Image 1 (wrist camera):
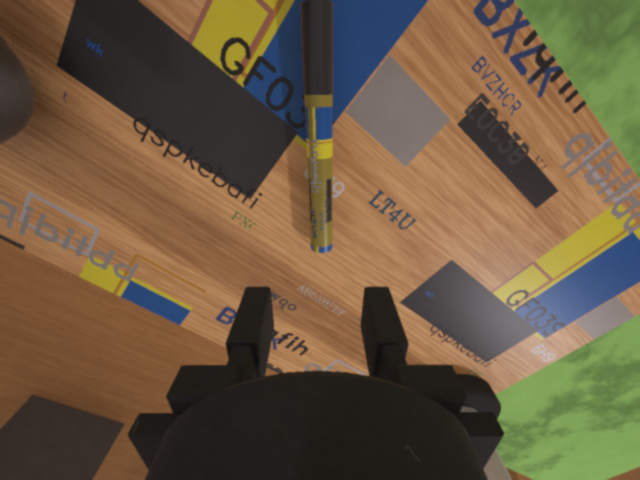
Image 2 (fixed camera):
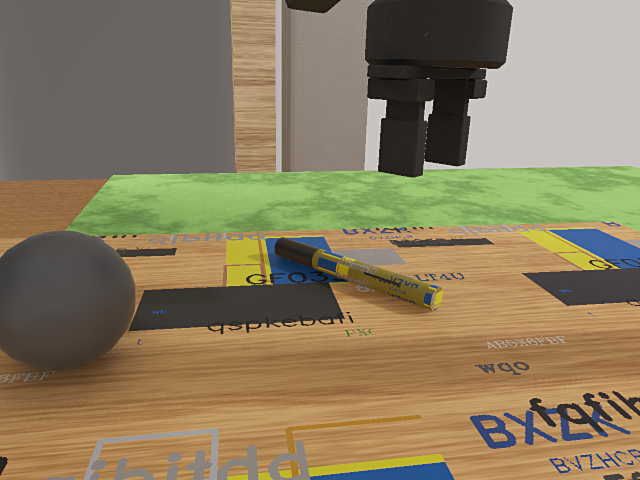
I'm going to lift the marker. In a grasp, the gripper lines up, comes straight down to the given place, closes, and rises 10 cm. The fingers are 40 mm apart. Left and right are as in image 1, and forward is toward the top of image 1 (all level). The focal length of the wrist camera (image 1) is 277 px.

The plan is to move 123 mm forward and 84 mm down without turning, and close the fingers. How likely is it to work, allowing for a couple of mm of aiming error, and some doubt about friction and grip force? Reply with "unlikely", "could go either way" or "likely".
likely
